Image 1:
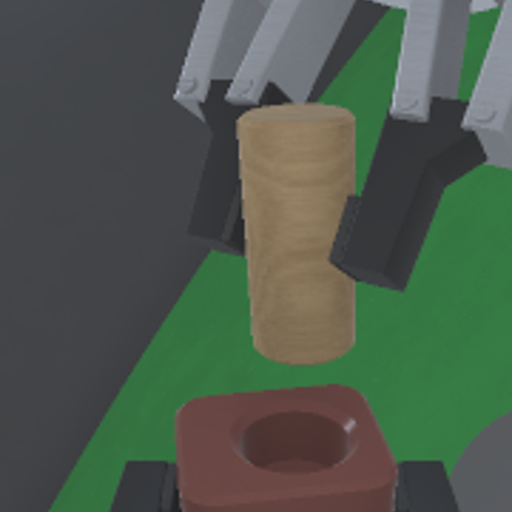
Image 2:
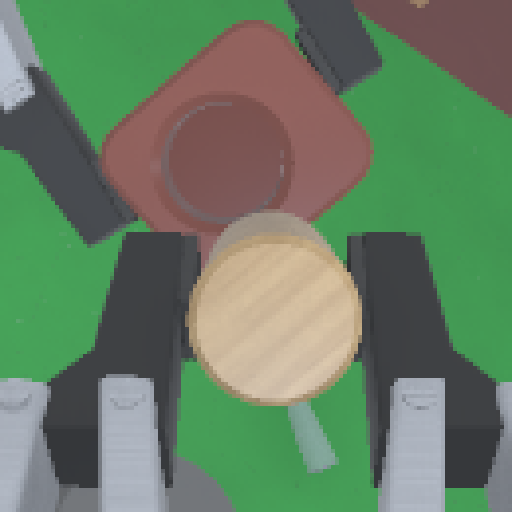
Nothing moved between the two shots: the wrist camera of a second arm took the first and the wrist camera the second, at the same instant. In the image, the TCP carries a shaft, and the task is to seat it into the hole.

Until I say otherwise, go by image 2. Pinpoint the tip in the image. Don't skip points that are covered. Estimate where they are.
[270, 273]

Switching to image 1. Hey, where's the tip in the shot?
[304, 342]

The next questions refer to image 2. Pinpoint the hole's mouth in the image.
[222, 163]

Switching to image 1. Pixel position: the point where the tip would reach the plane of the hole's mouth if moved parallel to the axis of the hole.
[303, 381]

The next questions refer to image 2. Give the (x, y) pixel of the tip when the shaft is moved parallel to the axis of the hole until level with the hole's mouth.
[271, 265]

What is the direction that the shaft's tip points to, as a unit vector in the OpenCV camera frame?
[-0.02, -0.16, 0.99]

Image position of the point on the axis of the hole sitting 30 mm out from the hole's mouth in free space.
[212, 172]

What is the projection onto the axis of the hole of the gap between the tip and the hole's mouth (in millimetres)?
10.1 mm

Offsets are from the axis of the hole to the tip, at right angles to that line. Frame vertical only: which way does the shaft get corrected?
Toward the top

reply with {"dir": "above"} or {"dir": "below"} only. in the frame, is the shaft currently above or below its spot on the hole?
{"dir": "below"}

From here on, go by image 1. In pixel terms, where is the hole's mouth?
[295, 433]

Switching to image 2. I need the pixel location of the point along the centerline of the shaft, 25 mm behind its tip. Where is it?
[272, 293]

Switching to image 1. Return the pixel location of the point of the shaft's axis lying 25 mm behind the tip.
[300, 238]

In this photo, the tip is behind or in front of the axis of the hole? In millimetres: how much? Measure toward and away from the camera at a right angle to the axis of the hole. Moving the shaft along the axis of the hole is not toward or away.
Behind, 21.3 mm

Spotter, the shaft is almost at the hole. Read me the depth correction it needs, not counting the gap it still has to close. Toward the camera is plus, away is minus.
+21.3 mm
